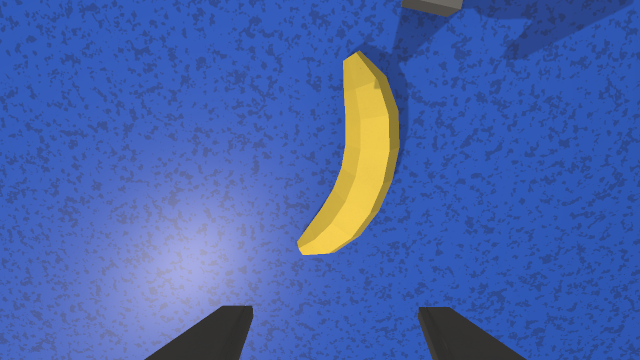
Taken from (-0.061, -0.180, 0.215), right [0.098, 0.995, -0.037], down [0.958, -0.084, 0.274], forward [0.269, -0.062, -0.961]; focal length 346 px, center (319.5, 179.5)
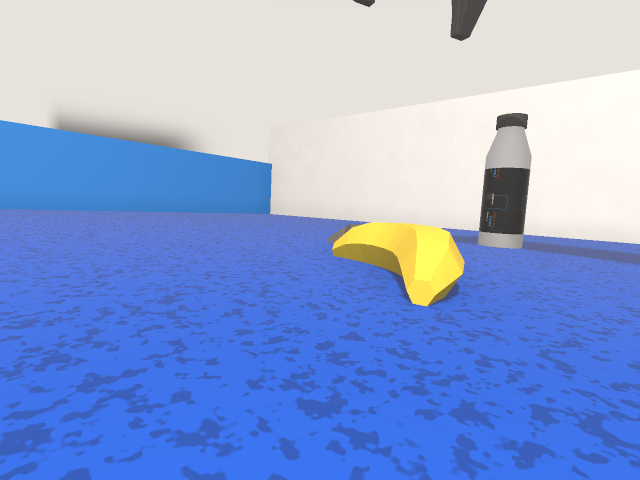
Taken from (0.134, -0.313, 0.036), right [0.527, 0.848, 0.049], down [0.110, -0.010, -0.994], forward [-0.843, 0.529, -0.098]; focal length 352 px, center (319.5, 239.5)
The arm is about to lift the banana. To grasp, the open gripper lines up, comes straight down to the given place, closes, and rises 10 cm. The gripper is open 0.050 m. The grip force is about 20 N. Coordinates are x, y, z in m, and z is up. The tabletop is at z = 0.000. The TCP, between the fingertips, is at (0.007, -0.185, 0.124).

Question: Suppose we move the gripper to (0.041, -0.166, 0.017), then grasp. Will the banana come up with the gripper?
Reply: No.

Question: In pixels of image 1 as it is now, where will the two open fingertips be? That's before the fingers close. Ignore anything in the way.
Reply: (330, 247) and (411, 247)

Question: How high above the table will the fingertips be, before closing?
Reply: 0.017 m

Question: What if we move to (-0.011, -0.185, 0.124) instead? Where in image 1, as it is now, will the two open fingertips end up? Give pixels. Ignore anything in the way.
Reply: (244, 258) and (416, 258)

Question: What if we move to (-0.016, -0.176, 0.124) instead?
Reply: (272, 240) and (448, 240)
